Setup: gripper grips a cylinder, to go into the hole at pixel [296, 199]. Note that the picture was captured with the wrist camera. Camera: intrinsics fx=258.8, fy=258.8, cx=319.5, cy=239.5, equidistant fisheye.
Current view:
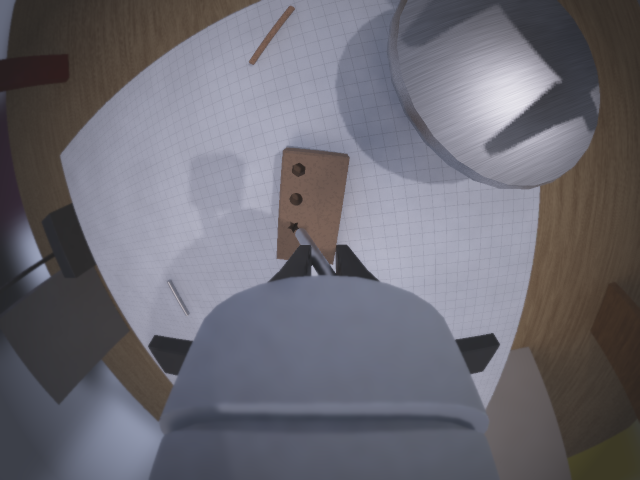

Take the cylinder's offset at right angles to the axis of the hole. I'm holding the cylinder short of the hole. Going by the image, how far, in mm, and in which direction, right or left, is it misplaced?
8 mm, right
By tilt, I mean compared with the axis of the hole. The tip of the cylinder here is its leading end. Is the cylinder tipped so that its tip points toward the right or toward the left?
Its tip points toward the left.
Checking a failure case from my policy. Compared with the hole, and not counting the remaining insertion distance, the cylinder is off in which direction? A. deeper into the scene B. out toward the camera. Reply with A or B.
A
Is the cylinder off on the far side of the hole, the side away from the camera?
Yes
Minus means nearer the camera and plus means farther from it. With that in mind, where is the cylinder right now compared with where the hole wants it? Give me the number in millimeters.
+9 mm
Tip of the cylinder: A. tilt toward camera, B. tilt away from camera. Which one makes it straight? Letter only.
A
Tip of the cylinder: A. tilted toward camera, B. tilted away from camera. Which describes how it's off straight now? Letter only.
B
